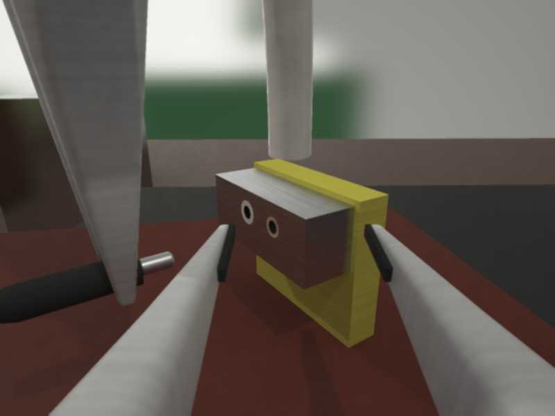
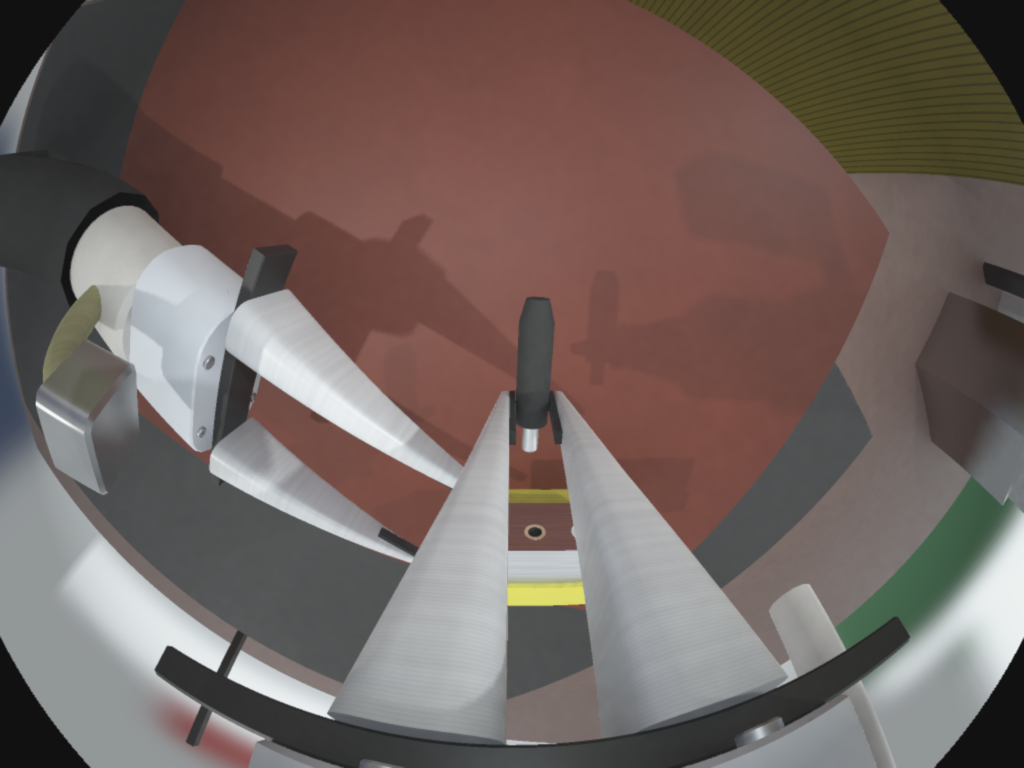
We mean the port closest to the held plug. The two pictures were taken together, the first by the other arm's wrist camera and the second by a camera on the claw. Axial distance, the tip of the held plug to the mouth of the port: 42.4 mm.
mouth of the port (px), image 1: (272,227)
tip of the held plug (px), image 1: (172,258)
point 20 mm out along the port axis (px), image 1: (227,239)
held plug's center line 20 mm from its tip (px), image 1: (108,276)
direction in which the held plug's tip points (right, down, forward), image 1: [0.84, -0.22, 0.49]
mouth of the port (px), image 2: (535,532)
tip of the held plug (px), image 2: (529,449)
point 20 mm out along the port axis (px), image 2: (537,497)
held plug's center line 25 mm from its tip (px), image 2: (533,382)
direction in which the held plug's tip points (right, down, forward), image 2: [-0.03, 0.93, 0.38]
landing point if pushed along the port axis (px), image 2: (525,532)
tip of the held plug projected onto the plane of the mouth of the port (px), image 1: (277,230)

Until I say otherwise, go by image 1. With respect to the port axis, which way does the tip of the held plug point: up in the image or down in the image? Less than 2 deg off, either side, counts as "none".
none

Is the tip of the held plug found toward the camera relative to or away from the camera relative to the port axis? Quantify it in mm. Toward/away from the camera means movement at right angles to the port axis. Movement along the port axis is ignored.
toward, 3 mm

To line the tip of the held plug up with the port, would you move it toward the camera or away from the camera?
away

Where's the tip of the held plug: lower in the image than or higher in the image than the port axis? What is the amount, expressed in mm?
lower, 2 mm

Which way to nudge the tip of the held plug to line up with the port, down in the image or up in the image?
up

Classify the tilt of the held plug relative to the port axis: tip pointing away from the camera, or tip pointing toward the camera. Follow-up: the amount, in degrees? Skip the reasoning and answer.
toward, 2.0 deg

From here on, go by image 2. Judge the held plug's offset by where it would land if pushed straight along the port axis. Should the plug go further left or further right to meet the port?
right

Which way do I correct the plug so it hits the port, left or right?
right

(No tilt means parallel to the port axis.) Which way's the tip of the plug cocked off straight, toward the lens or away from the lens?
Toward

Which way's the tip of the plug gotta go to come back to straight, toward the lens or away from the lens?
Away
